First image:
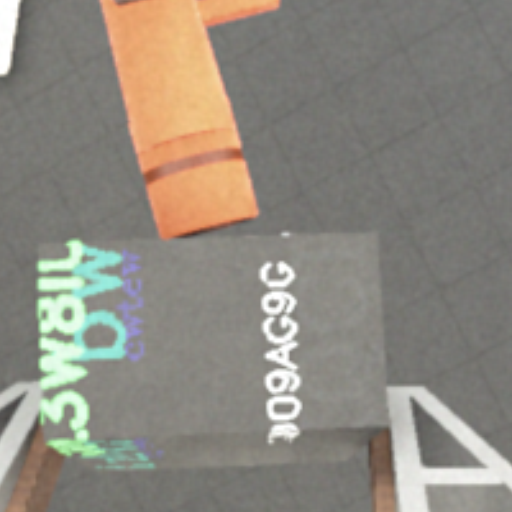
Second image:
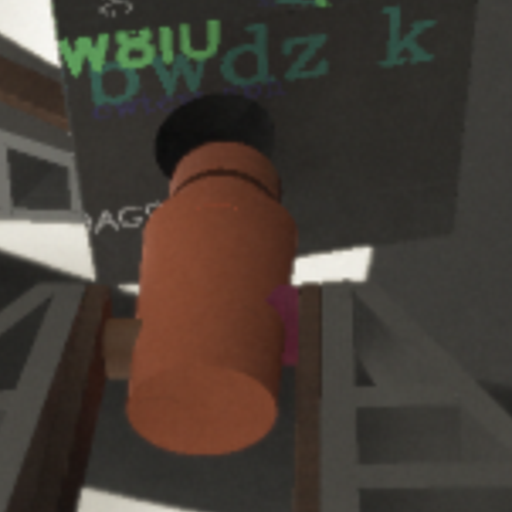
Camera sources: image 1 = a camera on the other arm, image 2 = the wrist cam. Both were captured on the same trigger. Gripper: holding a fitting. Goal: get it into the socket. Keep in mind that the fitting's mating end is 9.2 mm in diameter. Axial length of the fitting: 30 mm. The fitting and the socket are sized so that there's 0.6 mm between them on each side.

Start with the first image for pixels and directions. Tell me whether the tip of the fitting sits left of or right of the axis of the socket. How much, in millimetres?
right, 1.4 mm
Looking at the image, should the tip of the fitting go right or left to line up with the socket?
left
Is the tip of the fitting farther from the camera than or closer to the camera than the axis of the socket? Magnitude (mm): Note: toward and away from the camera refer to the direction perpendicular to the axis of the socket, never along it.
farther, 0.1 mm
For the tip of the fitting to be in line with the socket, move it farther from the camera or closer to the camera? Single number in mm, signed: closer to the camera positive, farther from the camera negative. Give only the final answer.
0.1
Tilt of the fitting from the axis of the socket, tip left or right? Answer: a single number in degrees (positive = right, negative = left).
13
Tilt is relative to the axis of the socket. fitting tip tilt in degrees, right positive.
13
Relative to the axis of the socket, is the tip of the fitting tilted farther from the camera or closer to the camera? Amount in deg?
farther, 13 degrees
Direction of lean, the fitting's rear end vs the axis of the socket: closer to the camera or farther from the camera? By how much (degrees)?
closer, 13 degrees
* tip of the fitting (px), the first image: (210, 228)
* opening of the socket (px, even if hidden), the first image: (196, 274)
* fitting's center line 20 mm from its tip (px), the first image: (151, 11)
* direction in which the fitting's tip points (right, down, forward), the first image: [0.26, 0.96, 0.12]
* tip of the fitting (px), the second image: (227, 189)
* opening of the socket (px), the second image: (215, 143)
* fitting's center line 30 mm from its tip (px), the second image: (201, 407)
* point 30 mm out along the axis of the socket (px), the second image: (292, 410)
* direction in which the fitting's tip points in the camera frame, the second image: [0.00, -0.57, 0.82]
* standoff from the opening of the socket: 4.3 mm
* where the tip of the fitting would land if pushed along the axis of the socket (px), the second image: (217, 156)
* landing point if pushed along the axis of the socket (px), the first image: (212, 274)
